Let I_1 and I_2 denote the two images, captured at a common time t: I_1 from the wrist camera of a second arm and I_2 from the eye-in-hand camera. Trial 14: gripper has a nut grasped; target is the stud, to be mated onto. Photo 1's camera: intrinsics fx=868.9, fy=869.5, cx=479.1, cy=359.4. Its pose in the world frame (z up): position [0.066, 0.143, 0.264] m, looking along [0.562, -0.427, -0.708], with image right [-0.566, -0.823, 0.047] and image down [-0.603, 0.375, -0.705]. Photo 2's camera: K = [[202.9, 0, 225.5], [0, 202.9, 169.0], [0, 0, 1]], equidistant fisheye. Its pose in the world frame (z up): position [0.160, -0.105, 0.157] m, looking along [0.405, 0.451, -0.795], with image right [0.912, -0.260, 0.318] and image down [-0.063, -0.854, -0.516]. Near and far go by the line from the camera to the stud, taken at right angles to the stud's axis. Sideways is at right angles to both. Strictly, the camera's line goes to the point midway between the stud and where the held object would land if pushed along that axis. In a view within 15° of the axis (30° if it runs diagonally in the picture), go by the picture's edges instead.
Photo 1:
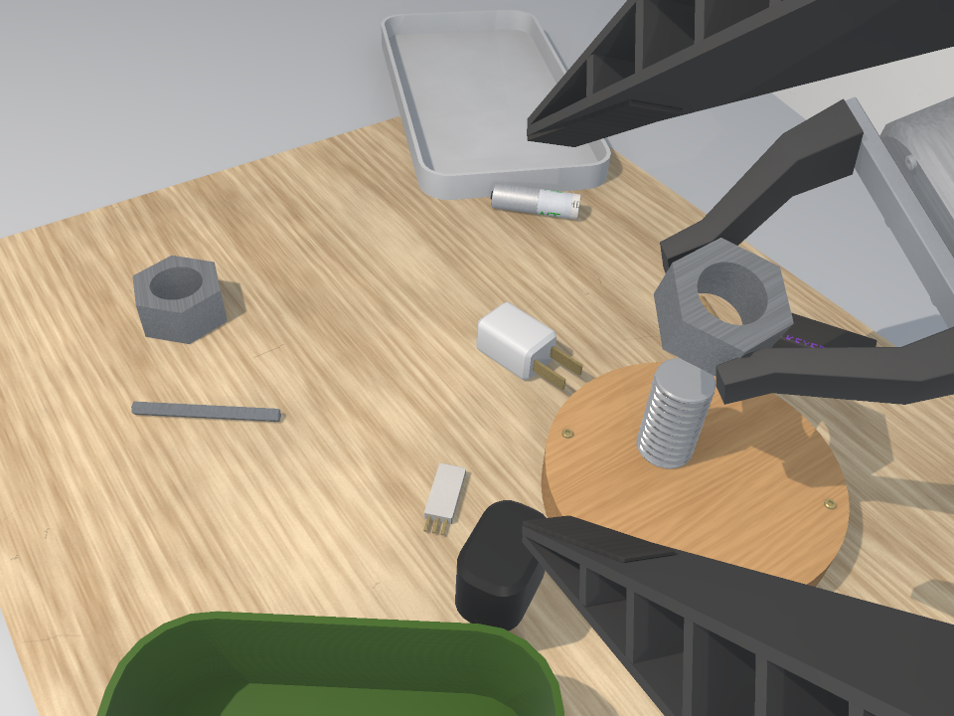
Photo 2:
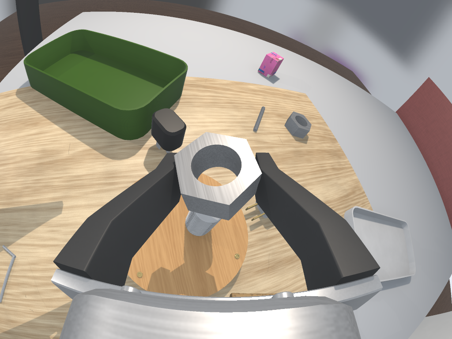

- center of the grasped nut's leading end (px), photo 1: [709, 322]
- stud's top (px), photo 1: [685, 378]
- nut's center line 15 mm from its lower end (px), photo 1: [726, 301]
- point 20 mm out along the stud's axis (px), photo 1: [697, 340]
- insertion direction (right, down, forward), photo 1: [-0.05, 0.70, 0.71]
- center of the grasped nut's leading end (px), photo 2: [217, 184]
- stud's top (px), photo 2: [209, 206]
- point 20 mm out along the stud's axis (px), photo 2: [217, 195]
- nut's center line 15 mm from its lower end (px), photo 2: [216, 170]
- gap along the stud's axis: 32 mm
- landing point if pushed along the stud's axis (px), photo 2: [204, 205]
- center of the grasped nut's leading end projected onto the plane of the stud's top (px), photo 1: [689, 385]
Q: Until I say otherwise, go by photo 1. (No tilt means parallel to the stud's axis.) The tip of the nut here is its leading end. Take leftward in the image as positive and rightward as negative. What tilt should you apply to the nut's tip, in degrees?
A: -11°
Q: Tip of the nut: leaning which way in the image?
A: Left
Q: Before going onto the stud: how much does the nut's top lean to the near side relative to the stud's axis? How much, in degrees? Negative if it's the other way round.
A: 15
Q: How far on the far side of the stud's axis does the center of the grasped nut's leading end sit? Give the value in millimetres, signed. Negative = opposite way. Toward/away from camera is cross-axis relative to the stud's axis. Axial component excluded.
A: -3
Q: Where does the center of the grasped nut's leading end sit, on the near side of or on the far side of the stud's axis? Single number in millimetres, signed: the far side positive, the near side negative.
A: -3
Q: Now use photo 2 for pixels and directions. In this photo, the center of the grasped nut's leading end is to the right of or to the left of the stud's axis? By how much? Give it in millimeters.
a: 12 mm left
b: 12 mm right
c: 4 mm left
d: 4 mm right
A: c
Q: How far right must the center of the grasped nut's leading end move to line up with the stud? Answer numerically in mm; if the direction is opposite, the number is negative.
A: 4
